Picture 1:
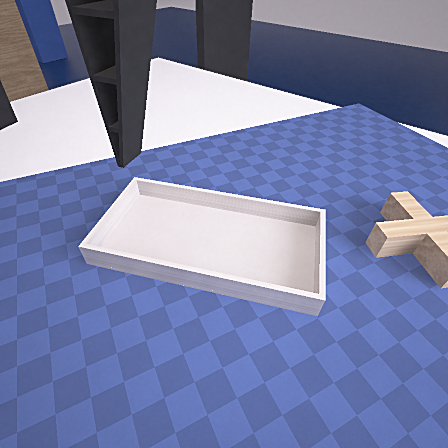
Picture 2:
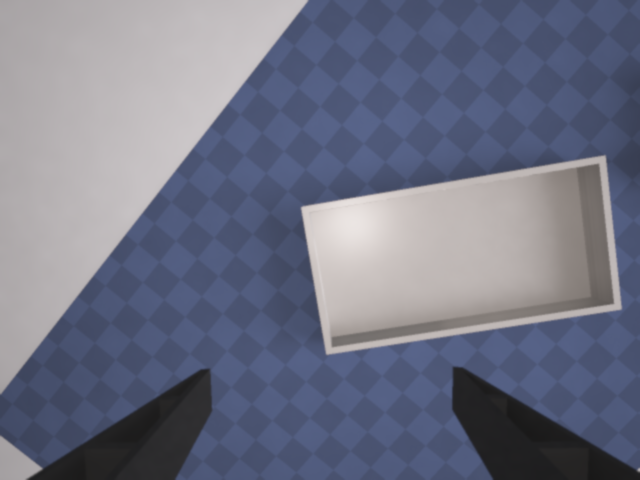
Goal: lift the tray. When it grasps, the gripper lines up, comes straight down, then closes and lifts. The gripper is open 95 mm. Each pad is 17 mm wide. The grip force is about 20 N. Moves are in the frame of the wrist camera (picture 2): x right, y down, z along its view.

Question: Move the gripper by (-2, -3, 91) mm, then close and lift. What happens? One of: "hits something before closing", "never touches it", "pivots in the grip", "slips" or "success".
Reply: hits something before closing

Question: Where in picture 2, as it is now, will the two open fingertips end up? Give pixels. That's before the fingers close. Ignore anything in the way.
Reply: (252, 323) and (394, 322)

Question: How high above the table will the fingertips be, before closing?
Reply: 8 mm

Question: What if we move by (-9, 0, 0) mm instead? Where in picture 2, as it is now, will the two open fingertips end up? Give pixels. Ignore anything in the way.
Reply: (187, 389) and (428, 388)

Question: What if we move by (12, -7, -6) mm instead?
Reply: (238, 377) and (491, 376)

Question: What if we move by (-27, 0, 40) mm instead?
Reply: (185, 354) and (368, 353)

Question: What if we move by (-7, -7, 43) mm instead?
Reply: (223, 340) and (405, 338)

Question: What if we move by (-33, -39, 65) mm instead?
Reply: (192, 274) and (352, 272)

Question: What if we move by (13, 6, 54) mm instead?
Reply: (266, 357) and (436, 355)

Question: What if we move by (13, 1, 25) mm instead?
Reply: (256, 369) and (459, 367)

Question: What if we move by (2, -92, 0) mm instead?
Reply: (215, 158) and (456, 152)
